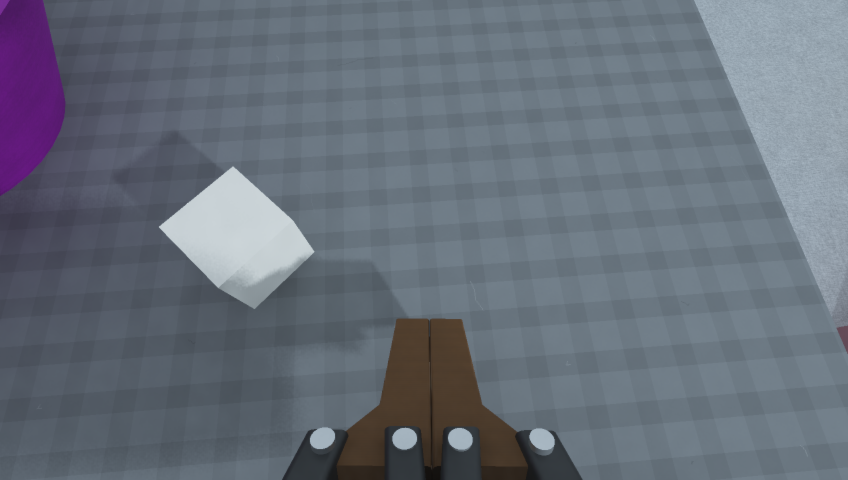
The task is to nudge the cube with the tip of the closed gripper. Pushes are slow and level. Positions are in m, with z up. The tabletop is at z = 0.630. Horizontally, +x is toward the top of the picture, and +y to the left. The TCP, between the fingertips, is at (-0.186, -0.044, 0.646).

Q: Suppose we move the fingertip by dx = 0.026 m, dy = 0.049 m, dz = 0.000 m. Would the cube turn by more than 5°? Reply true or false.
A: false

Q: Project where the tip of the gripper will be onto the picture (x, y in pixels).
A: (263, 250)

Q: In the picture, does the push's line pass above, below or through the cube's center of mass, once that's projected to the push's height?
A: Through it
